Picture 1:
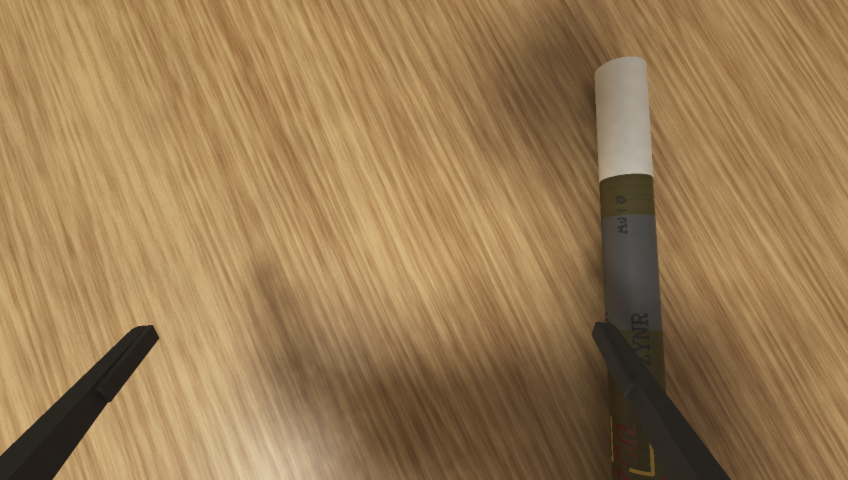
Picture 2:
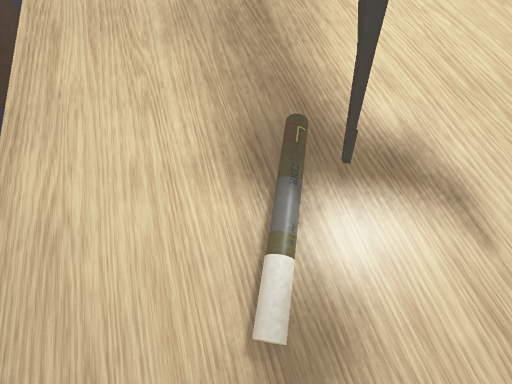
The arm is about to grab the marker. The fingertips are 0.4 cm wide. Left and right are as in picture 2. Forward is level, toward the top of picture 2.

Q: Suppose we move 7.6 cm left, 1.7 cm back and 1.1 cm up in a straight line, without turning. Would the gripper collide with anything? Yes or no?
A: No
